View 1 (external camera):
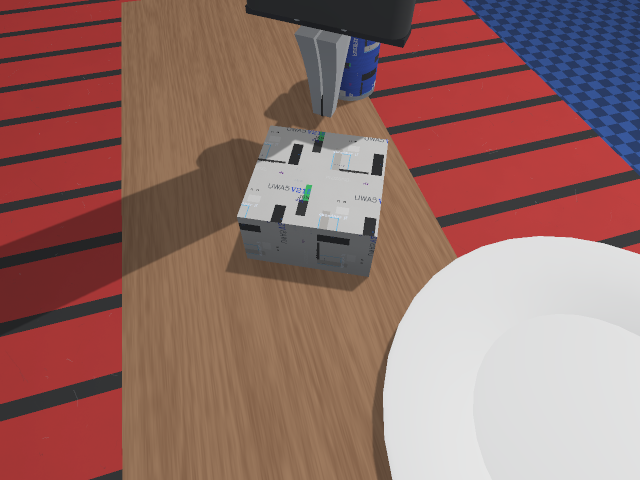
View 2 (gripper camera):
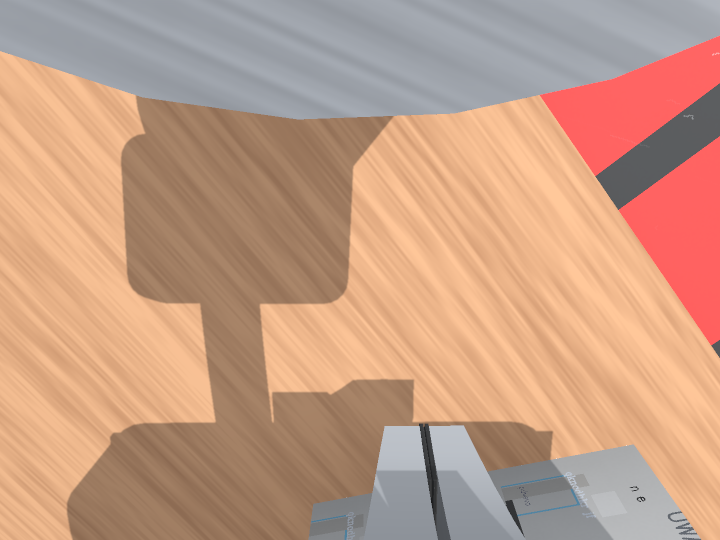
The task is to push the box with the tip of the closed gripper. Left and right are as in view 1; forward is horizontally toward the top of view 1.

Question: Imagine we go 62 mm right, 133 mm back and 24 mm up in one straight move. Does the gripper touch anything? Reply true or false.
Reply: true
